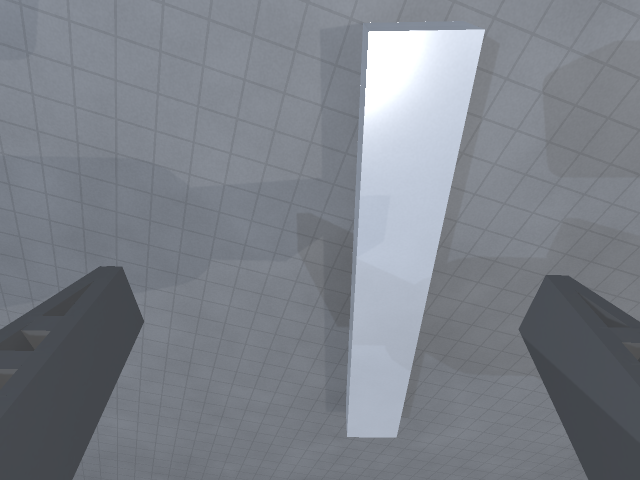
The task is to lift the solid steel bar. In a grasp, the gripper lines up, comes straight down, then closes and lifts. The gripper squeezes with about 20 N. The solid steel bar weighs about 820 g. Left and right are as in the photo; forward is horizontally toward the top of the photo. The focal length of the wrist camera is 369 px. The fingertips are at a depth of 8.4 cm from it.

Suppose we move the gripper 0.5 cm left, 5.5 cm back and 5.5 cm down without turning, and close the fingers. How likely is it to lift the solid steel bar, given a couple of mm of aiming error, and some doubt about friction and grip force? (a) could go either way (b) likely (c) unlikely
a

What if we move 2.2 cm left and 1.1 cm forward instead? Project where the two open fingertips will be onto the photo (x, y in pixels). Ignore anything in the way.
(15, 258) and (442, 266)

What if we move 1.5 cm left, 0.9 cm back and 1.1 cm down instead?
(106, 289) and (445, 296)
